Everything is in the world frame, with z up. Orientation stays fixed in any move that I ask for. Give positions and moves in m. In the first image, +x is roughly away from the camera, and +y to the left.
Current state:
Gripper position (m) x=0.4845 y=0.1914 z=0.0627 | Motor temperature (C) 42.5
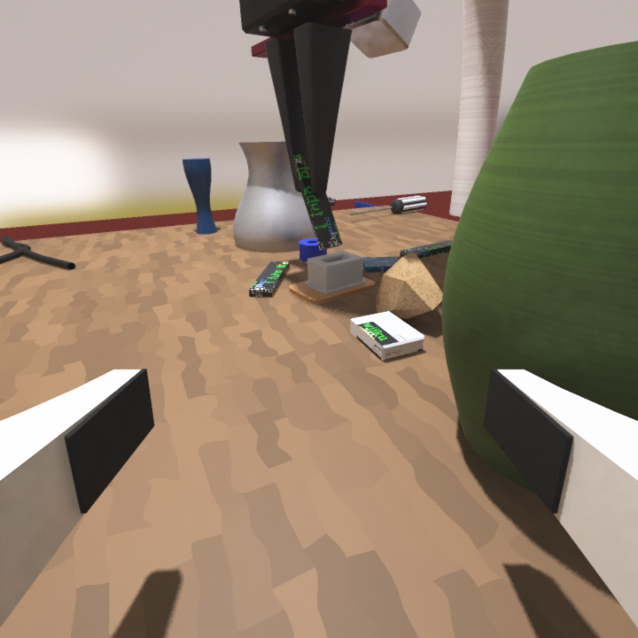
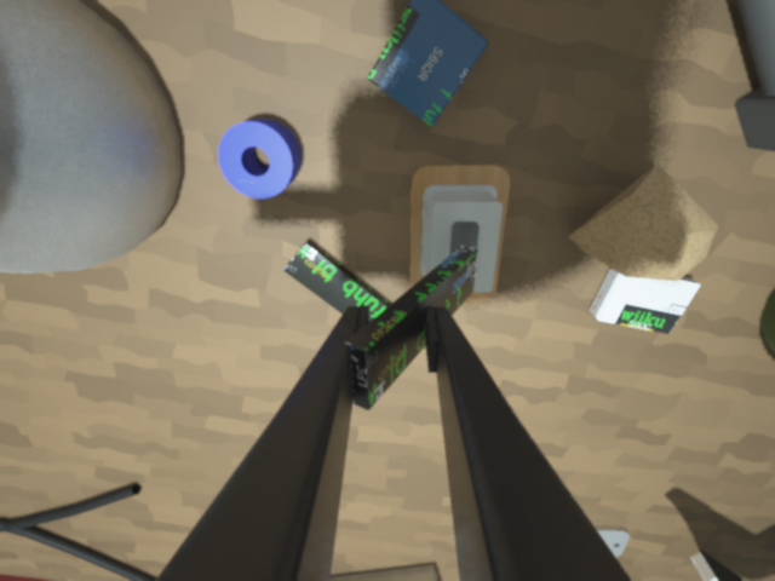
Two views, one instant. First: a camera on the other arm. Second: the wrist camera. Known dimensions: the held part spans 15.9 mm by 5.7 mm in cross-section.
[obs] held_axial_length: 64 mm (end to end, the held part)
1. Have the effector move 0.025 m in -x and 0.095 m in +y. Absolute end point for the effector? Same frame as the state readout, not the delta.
x=0.4595 y=0.2864 z=0.0627
